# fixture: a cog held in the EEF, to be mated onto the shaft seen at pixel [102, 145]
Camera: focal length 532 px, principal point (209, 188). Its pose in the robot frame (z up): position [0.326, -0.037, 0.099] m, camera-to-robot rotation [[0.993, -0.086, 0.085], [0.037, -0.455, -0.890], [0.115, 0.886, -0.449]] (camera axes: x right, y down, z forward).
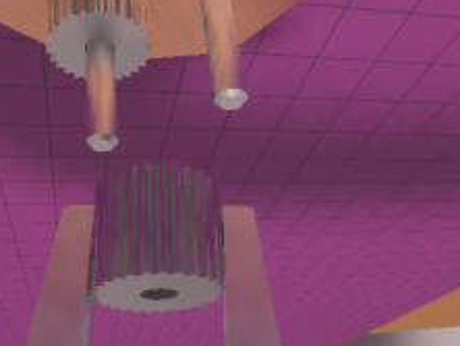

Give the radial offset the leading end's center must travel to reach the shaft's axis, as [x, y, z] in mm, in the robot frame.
[-11.0, -2.5, 0.0]
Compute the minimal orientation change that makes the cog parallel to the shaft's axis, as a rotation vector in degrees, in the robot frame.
[1, 3, 0]
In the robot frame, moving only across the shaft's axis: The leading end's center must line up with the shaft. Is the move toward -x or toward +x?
-x
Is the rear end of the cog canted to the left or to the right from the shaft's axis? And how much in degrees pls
left, 3 degrees
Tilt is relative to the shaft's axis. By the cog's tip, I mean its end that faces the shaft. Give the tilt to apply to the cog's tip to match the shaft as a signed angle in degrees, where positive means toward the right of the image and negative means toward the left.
-3°
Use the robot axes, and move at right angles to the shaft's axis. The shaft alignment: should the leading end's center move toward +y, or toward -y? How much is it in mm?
-y, 2.5 mm
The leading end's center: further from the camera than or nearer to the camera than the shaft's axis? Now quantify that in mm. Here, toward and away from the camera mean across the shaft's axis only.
nearer, 3.3 mm
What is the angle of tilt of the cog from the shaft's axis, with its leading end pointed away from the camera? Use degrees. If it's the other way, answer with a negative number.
1
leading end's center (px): (157, 193)
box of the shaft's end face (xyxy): [91, 140, 113, 151]
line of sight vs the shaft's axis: 58 degrees
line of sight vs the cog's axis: 63 degrees
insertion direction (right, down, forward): [-0.12, -0.89, 0.45]
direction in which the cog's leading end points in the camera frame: [-0.06, -0.88, 0.46]
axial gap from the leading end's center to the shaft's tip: 13.9 mm
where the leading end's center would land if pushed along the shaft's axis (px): (153, 135)
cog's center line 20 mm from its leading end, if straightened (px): (165, 290)
